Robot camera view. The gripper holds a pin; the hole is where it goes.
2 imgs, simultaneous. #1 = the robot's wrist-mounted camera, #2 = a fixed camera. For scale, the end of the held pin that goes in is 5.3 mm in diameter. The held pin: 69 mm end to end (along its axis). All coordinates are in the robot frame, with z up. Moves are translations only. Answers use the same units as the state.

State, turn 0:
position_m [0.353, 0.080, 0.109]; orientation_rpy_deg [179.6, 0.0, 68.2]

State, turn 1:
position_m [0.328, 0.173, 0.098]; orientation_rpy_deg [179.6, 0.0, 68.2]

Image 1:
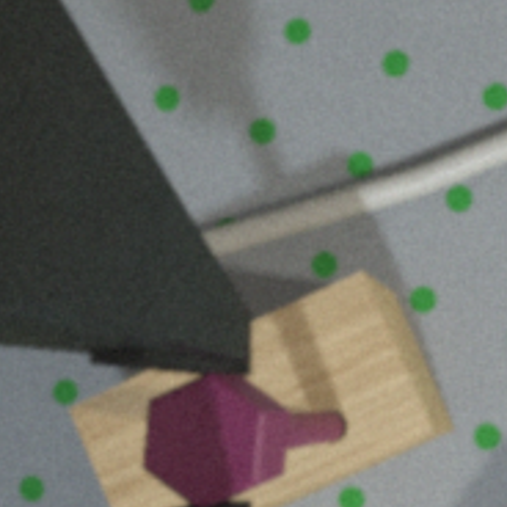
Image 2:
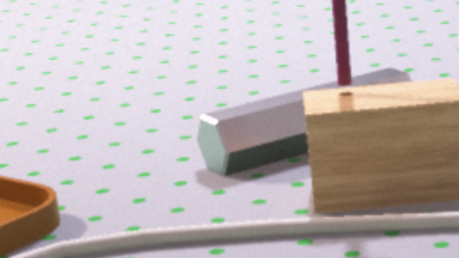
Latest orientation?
[179.6, 0.0, 68.2]
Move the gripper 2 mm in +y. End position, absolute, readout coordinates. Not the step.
[0.328, 0.175, 0.098]
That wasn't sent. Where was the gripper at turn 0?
[0.353, 0.080, 0.109]
